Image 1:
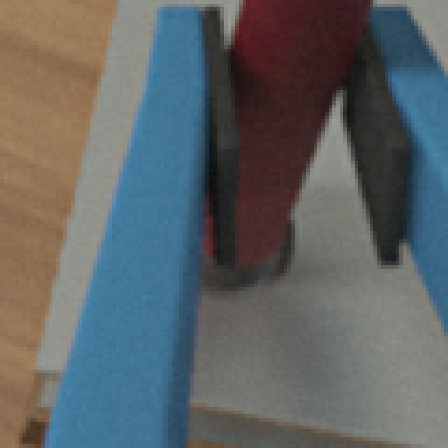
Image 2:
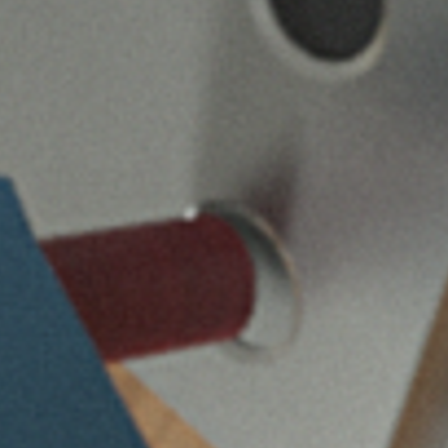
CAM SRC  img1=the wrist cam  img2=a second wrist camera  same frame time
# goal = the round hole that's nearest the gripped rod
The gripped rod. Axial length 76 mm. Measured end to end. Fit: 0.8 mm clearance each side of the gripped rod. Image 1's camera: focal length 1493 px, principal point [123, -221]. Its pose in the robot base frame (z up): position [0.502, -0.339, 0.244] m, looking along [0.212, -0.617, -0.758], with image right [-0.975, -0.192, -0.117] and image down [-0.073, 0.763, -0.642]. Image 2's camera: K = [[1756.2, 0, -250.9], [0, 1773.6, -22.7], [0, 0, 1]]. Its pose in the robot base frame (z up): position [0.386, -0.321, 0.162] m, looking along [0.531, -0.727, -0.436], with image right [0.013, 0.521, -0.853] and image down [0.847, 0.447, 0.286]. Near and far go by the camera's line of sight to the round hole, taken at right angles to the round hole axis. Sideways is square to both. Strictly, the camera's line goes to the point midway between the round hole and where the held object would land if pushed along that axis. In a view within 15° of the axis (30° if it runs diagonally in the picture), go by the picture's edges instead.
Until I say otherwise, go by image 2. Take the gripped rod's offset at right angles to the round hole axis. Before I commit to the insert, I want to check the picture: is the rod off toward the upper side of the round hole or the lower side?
It's off toward the upper side in the picture.

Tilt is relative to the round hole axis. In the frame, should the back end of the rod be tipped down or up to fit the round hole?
down

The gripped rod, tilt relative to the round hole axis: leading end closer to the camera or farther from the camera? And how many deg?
0°
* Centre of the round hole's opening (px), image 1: [227, 232]
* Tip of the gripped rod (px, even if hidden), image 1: [233, 223]
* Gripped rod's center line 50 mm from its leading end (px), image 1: [296, 31]
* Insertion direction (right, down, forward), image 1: [0.00, 0.63, 0.78]
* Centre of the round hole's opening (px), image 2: [235, 282]
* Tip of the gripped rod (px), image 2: [224, 274]
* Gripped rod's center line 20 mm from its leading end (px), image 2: [90, 298]
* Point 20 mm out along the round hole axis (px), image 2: [110, 330]
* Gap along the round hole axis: 1 mm
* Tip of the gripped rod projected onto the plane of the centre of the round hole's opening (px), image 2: [229, 272]
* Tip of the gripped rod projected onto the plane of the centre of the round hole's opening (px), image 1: [232, 226]
